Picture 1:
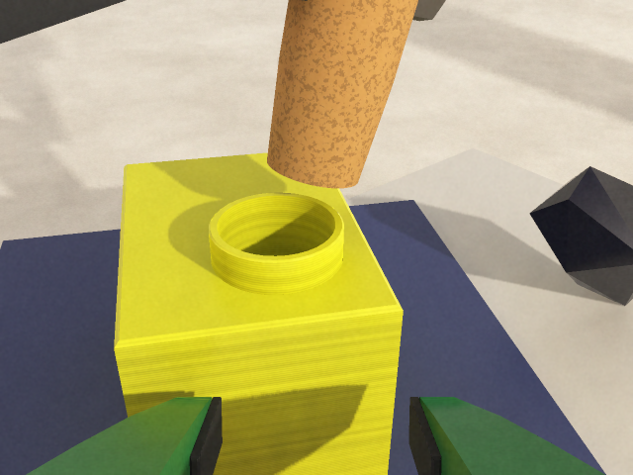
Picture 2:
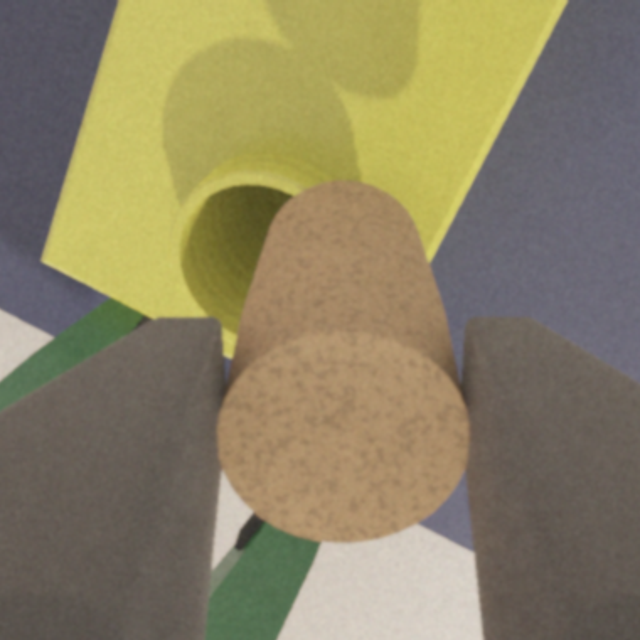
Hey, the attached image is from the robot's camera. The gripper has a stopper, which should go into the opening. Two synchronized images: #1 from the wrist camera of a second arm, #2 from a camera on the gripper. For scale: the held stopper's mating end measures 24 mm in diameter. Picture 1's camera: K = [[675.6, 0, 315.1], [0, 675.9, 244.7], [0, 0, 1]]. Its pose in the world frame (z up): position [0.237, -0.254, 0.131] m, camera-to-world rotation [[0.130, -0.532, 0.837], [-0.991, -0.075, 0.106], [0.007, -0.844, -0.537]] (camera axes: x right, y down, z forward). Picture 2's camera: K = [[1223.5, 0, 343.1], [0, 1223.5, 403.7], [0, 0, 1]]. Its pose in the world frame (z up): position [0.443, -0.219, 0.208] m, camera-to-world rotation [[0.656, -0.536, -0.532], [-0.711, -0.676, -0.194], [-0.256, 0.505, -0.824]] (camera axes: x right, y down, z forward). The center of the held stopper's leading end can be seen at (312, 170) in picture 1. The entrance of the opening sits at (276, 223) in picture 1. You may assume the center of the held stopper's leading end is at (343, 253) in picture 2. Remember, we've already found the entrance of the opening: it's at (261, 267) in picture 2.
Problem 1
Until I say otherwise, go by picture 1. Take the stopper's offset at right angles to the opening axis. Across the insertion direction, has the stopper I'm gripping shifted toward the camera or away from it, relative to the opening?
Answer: It has shifted away from the camera.
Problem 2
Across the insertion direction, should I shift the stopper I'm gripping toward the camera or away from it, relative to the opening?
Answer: I should shift it toward the camera.
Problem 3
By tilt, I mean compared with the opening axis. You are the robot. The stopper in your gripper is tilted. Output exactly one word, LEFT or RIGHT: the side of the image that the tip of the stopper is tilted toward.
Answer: LEFT
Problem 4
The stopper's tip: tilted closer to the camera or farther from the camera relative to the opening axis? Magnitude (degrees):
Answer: Closer, 7.9°
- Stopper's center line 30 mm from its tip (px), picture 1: (345, 30)
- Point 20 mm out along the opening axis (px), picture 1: (273, 133)
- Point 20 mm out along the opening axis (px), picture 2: (211, 332)
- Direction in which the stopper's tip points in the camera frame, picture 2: [0.00, -0.53, 0.85]
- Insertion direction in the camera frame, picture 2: [0.26, -0.50, 0.82]
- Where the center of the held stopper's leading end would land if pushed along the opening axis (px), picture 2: (354, 236)
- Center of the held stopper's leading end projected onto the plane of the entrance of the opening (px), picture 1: (312, 194)
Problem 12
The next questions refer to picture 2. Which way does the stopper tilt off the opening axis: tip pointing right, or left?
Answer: Left
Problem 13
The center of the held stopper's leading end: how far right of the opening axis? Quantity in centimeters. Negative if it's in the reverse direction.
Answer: 1.4
